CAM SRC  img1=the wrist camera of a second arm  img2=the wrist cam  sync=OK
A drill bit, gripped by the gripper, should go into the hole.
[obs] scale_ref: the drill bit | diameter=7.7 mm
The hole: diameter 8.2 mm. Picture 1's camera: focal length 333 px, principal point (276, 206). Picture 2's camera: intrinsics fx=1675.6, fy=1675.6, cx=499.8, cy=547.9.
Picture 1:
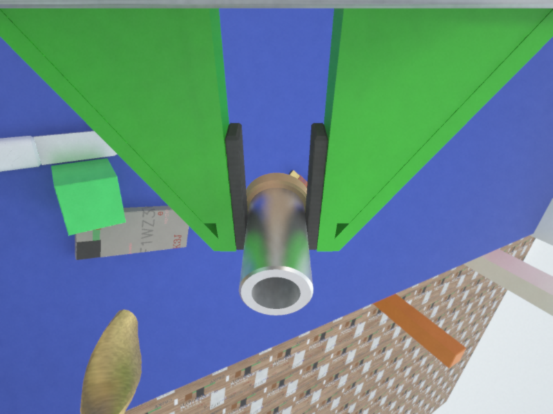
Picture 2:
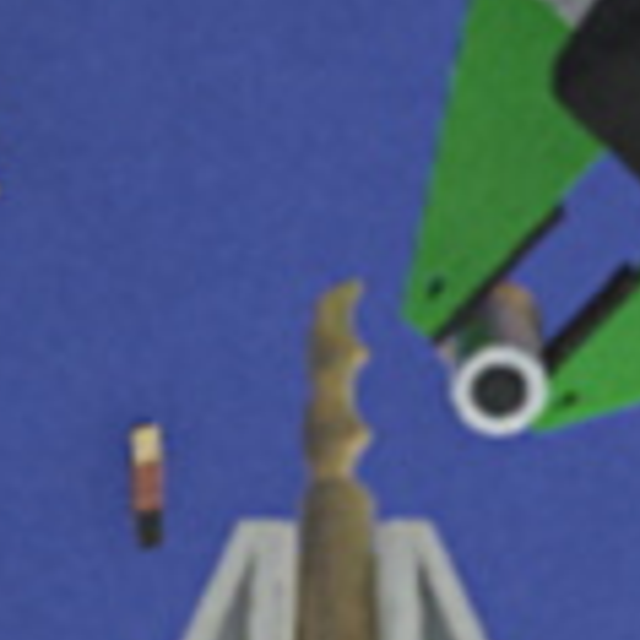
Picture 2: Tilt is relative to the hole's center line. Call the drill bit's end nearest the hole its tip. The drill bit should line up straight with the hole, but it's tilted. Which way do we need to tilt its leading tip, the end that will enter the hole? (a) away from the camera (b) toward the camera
a

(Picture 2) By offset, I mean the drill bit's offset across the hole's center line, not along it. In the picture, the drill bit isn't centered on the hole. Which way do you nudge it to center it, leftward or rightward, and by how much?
Rightward, 21 mm

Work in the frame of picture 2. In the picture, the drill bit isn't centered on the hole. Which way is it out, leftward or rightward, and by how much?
Leftward, 21 mm

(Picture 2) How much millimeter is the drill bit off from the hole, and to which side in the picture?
21 mm to the left

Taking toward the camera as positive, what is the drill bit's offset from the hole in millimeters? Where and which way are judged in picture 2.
15 mm

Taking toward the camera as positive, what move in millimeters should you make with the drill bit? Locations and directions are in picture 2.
-15 mm
